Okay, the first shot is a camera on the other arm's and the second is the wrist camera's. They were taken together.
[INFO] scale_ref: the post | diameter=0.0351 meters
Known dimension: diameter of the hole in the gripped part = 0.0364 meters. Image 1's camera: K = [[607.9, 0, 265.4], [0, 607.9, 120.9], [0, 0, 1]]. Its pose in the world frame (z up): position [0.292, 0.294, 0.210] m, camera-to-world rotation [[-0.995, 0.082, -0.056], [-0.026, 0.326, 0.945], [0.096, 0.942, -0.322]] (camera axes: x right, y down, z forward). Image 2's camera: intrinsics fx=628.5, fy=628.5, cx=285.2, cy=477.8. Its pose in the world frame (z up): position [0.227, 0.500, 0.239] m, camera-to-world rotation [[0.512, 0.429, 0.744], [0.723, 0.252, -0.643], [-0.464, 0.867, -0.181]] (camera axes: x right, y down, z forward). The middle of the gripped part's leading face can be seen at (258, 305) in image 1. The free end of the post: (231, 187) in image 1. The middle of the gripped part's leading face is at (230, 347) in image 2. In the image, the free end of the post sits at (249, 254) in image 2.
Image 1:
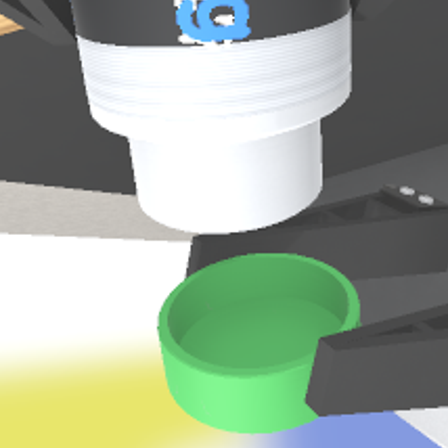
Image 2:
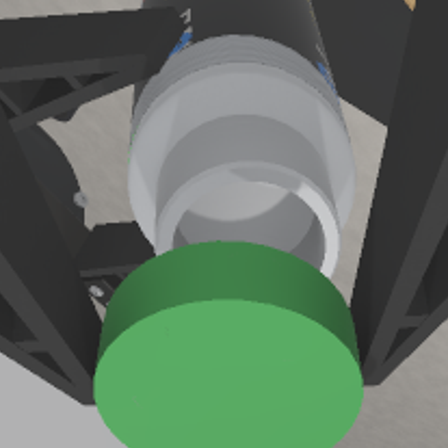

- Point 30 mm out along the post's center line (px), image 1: (243, 316)
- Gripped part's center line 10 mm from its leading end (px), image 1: (262, 346)
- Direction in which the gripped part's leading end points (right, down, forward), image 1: [-0.09, -0.95, -0.31]
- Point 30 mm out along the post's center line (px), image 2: (261, 371)
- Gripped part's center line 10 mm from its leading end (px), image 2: (230, 393)
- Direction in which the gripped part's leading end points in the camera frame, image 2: [-0.05, -0.83, 0.55]
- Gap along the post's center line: 25 mm
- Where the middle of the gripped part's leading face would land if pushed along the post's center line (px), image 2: (224, 251)
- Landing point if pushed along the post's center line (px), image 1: (248, 194)
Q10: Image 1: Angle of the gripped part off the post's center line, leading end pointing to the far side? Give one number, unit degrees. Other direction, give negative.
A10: +2
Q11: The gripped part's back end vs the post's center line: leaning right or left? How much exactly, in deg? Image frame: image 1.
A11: Right, 1°
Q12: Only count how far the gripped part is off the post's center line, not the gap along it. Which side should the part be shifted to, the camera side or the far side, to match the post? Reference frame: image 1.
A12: The far side, 3 mm.
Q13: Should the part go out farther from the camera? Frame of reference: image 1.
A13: Yes
